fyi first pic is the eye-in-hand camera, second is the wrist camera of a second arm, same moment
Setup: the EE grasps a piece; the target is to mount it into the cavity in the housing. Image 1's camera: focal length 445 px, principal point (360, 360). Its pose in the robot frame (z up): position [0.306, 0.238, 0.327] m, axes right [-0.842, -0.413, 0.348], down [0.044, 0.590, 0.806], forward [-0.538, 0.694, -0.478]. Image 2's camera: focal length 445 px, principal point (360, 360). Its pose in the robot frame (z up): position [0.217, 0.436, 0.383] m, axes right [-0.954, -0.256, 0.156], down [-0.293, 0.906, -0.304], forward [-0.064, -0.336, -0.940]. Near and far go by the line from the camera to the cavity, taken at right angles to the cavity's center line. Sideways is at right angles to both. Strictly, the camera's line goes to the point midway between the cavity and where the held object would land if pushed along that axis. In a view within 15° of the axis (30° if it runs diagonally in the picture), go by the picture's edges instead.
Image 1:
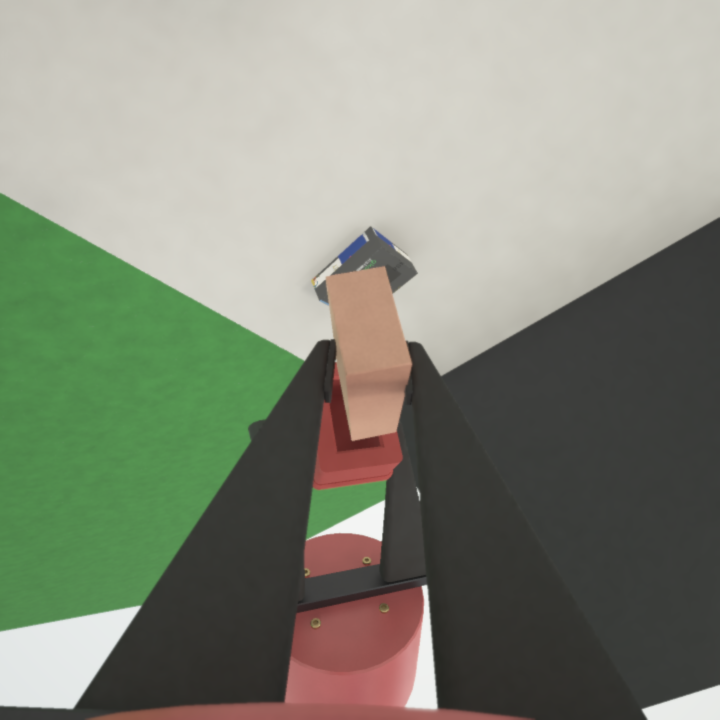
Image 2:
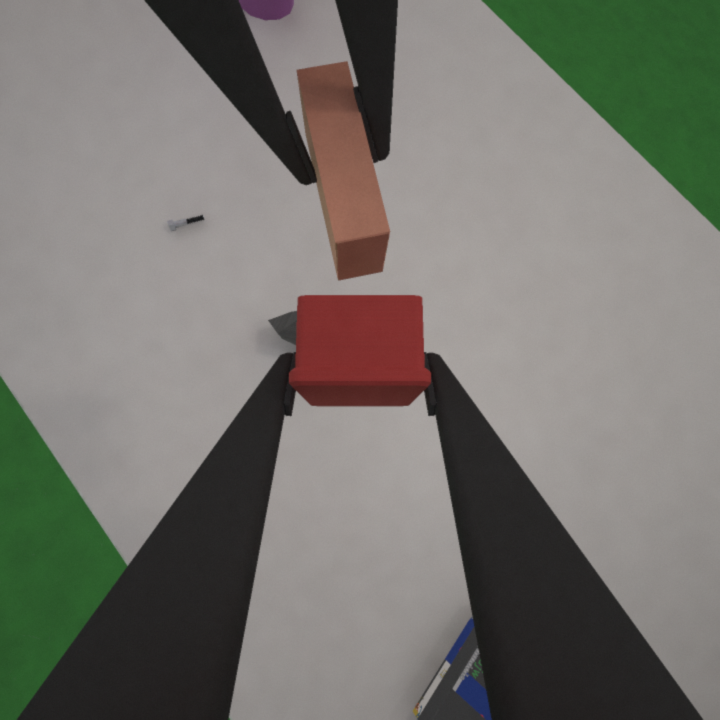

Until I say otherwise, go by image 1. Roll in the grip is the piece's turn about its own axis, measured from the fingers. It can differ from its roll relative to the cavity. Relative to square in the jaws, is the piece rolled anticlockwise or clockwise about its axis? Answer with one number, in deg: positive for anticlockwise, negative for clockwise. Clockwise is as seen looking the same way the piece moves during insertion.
13
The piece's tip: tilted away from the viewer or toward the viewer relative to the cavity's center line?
away
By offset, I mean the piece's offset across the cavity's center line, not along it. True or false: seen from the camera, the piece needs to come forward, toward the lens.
False
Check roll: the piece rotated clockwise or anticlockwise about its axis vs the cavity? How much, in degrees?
1° anticlockwise
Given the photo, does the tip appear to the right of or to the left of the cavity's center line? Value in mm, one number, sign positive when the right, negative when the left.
2
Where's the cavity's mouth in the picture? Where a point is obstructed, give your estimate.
(352, 411)
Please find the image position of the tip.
(365, 398)
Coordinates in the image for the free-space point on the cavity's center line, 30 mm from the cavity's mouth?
(368, 379)
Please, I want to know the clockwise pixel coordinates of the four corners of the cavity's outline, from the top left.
(325, 379), (366, 375), (381, 445), (337, 450)
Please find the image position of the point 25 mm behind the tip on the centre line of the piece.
(365, 371)
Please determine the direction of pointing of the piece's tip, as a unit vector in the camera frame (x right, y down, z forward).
[0.01, 0.43, 0.90]
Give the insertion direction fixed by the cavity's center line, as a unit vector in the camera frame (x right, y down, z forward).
[-0.20, 0.47, 0.86]
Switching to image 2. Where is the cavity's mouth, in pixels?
(359, 321)
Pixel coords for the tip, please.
(361, 259)
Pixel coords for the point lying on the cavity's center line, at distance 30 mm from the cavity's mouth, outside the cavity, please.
(359, 233)
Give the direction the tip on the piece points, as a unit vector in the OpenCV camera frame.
[0.22, 0.96, -0.18]
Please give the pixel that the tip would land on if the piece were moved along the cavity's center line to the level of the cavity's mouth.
(361, 318)
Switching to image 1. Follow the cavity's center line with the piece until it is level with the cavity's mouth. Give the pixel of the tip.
(355, 417)
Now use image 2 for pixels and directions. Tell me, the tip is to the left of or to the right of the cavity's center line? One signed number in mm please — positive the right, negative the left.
1
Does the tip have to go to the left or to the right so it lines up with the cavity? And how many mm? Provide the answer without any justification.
1 mm left
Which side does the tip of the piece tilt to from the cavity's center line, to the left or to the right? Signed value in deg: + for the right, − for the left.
12
